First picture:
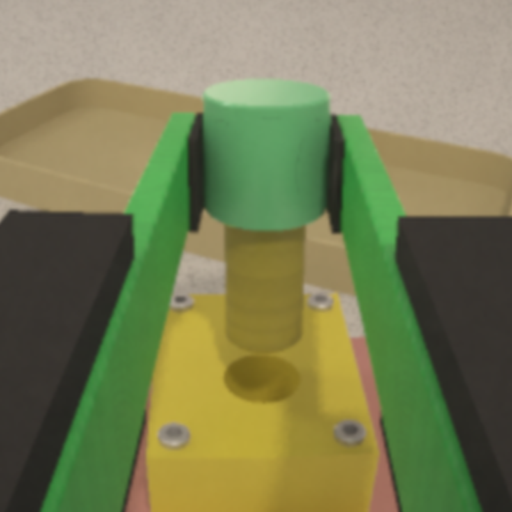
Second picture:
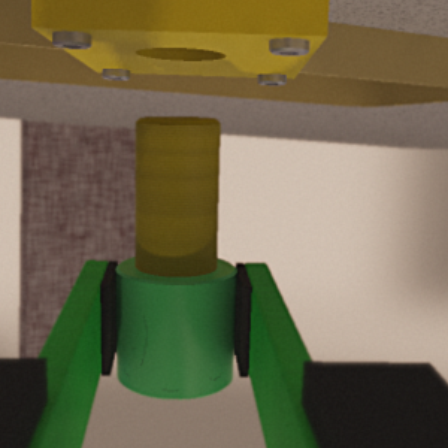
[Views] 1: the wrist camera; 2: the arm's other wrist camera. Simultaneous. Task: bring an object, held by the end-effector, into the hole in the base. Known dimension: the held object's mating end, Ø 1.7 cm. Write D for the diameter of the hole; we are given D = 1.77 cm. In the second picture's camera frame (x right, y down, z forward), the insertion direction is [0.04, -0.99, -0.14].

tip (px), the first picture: [264, 335]
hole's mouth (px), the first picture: [262, 378]
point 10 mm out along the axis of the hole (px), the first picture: [263, 343]
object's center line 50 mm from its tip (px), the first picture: [266, 113]
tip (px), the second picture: [178, 118]
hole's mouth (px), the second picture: [180, 54]
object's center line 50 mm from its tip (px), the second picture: [175, 356]
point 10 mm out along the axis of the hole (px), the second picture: [178, 107]
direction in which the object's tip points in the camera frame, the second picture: [0.01, -0.97, -0.25]
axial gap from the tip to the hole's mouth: 12 mm
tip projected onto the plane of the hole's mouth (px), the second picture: [180, 54]
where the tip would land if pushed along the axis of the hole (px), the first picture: [262, 377]
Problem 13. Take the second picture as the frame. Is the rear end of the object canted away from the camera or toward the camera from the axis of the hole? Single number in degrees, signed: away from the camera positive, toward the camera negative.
6
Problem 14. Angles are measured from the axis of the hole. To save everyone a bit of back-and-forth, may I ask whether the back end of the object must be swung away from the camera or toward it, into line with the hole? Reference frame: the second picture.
Toward
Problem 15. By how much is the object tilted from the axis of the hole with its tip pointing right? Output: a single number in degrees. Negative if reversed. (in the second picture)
-1
